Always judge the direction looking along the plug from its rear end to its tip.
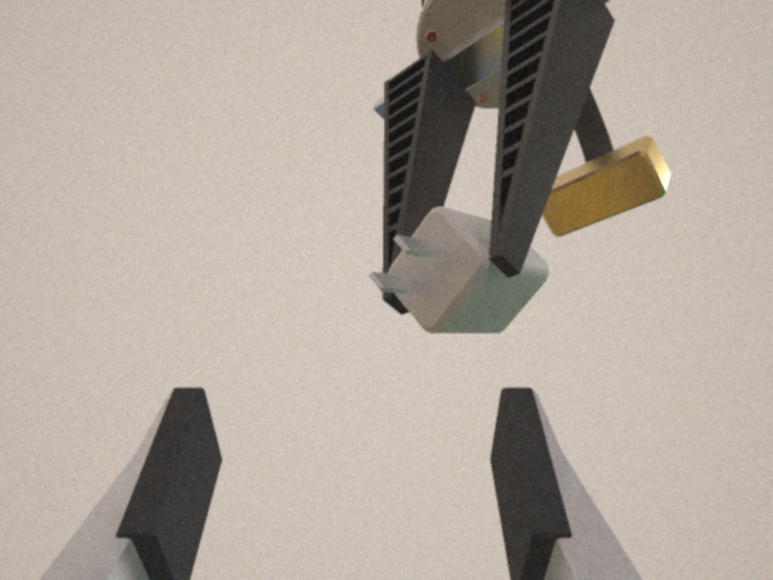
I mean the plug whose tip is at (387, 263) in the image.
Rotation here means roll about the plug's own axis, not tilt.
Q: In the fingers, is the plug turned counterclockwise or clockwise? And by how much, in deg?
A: Clockwise, 31°

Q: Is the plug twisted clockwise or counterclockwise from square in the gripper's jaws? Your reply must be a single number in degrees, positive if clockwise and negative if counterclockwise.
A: +31
